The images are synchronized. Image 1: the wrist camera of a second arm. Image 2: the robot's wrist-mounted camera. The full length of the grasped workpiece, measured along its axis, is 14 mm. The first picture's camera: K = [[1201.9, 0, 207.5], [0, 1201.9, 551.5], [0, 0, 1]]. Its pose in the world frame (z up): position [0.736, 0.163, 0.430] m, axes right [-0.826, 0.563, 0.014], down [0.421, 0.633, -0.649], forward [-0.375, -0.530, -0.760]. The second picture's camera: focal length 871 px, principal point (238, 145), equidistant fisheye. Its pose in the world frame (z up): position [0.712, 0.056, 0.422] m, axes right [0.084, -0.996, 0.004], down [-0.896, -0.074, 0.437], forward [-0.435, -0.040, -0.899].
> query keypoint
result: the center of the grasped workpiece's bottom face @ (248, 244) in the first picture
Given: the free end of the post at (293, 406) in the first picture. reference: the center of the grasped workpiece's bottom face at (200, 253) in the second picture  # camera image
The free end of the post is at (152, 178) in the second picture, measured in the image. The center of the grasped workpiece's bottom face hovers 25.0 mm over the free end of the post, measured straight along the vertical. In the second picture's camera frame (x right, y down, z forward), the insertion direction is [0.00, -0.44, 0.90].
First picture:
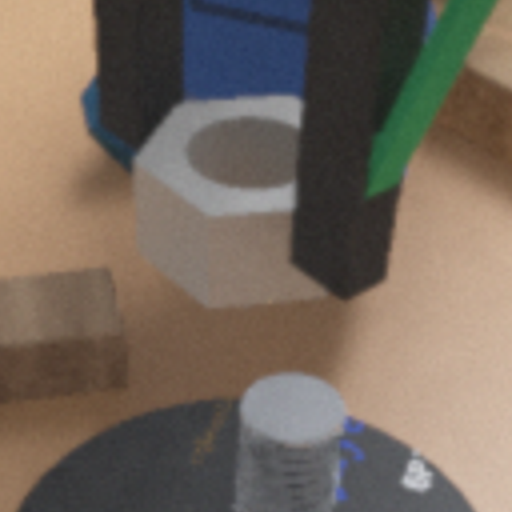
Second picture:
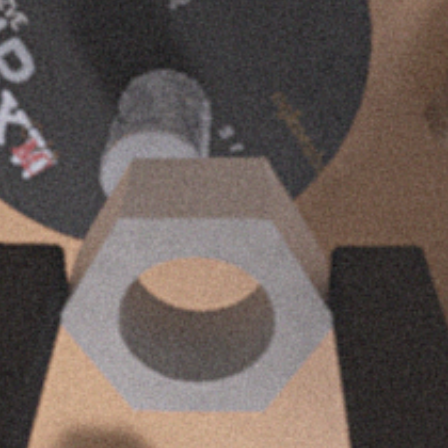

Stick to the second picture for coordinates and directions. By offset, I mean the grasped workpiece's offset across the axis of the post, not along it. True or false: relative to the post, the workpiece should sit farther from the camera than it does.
True

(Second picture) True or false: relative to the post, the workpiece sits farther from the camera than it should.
False
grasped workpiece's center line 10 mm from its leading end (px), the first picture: (251, 177)
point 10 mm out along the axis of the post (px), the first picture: (298, 353)
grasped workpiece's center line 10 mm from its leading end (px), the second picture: (197, 303)
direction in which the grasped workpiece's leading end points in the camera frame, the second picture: [-0.01, -0.43, 0.90]
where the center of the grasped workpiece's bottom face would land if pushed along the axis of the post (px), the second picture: (206, 158)
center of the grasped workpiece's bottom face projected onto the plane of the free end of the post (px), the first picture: (241, 387)
